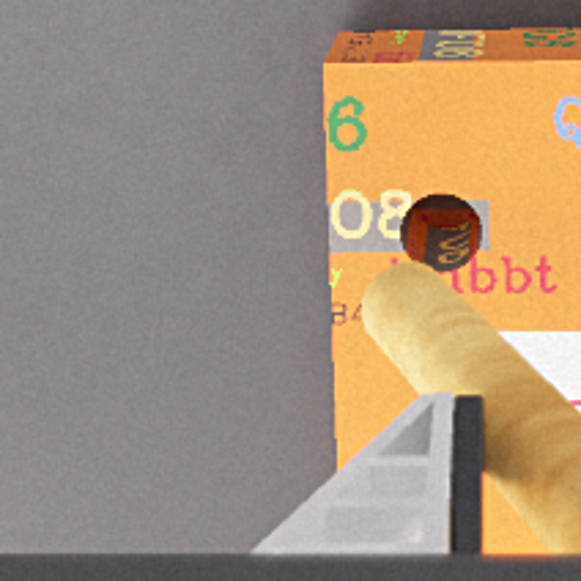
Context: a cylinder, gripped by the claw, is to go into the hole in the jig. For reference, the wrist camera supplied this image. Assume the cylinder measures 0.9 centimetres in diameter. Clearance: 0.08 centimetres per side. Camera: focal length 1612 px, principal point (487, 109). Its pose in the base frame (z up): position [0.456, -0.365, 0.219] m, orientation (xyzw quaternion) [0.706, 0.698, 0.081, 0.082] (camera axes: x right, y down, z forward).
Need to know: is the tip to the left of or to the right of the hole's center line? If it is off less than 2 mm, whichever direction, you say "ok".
left
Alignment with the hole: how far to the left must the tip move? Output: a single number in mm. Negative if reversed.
-3.1
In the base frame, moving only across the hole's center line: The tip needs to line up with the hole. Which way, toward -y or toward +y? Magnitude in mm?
+y, 2.2 mm
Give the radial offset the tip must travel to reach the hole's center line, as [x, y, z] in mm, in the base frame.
[6.9, 2.2, 0.0]
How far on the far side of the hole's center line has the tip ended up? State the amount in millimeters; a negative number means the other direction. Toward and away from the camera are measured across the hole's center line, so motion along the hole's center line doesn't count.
-6.6
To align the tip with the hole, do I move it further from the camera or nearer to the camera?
further
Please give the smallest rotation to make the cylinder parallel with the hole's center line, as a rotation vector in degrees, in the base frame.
[21, -1, 0]
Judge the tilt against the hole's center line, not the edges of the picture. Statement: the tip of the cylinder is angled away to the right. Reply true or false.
false
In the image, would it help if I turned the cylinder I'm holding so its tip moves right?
Yes
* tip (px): (404, 304)
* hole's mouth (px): (441, 233)
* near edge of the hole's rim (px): (445, 193)
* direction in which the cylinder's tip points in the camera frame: [-0.36, -0.23, 0.90]
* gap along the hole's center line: 45.3 mm
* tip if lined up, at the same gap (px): (428, 370)
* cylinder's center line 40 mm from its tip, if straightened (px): (378, 489)
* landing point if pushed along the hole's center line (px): (422, 180)
